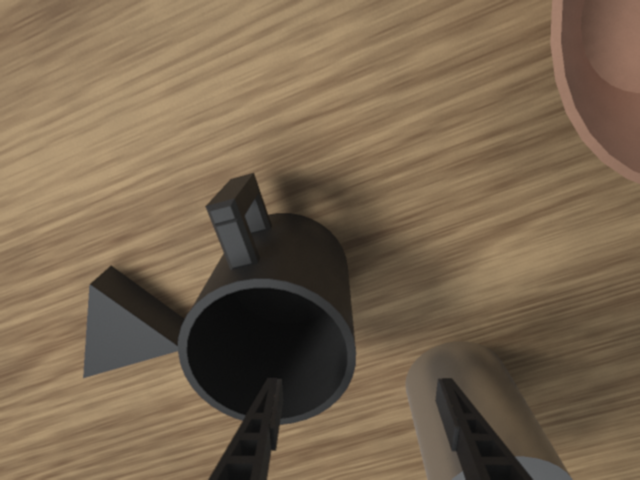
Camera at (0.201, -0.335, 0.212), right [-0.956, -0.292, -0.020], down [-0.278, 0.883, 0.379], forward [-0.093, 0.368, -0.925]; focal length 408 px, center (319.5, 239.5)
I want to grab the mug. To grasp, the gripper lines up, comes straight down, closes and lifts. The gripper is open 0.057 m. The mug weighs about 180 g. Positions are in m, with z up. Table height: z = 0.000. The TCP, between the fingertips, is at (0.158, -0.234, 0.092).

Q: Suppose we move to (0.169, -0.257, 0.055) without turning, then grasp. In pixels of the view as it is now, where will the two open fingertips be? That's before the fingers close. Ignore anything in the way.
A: (279, 282) and (411, 281)

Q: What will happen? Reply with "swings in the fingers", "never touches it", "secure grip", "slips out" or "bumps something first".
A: secure grip

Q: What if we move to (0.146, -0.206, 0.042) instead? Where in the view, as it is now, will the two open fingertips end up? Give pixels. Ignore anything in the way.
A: (300, 364) and (411, 364)
